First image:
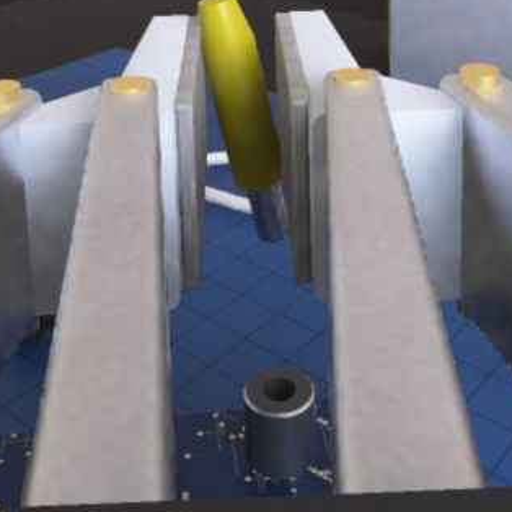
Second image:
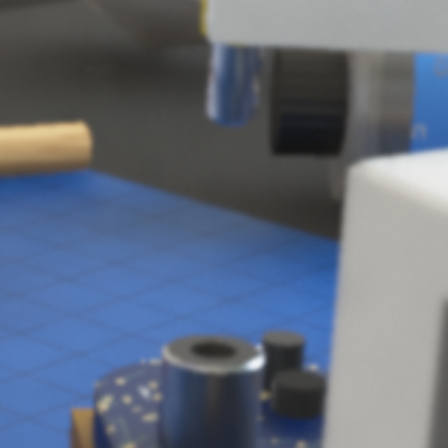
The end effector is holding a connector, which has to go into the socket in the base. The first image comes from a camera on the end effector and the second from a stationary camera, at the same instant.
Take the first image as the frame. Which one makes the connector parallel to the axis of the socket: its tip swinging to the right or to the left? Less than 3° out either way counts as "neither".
left
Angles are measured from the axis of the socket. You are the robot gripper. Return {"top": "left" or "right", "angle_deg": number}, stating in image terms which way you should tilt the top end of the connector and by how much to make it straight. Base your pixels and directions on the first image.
{"top": "right", "angle_deg": 11}
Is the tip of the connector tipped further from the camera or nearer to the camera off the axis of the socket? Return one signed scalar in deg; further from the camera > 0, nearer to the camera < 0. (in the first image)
1
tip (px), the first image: (275, 236)
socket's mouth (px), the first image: (278, 389)
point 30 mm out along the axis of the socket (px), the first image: (274, 226)
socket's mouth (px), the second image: (213, 350)
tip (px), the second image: (230, 118)
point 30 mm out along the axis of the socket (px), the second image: (230, 104)
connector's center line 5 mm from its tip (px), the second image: (234, 78)
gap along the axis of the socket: 28 mm
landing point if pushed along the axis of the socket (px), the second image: (213, 350)
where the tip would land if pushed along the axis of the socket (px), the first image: (279, 389)
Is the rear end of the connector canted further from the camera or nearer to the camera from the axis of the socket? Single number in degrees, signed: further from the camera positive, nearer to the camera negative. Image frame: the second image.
-11
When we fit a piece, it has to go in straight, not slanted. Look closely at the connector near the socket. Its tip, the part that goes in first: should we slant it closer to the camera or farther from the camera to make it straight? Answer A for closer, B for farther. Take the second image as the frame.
A
